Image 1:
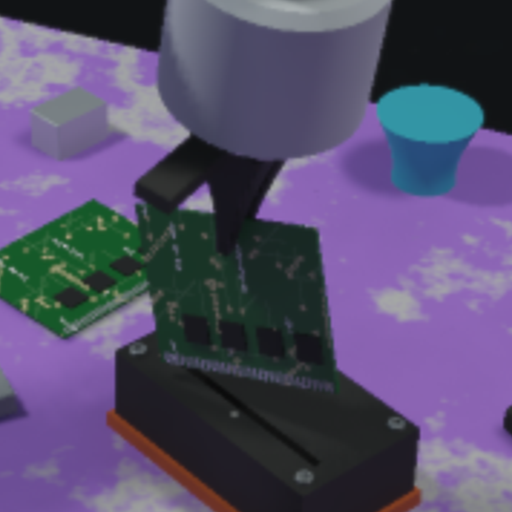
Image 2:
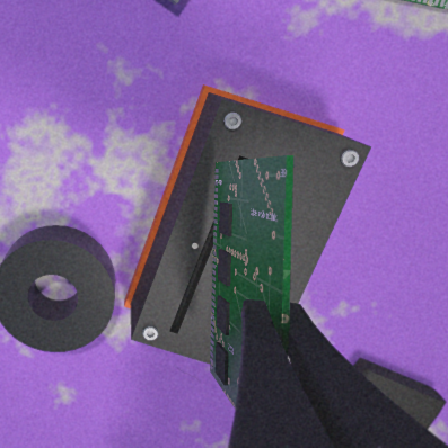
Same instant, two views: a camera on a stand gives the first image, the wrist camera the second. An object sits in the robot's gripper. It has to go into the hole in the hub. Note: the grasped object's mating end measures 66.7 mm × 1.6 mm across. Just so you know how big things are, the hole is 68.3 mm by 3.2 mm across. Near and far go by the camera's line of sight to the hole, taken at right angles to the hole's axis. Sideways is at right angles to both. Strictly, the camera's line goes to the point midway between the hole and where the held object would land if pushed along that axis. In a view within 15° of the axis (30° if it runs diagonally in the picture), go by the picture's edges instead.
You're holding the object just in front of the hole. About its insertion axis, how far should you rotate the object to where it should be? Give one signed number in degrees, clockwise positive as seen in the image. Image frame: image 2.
+16°
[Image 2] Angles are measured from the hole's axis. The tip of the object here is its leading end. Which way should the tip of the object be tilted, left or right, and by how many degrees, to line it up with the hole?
Right, 10 degrees
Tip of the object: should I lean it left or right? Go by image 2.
Right.
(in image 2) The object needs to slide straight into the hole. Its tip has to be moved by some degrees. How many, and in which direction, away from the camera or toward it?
11 degrees, toward the camera.
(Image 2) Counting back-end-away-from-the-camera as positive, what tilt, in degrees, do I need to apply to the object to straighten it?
11 degrees
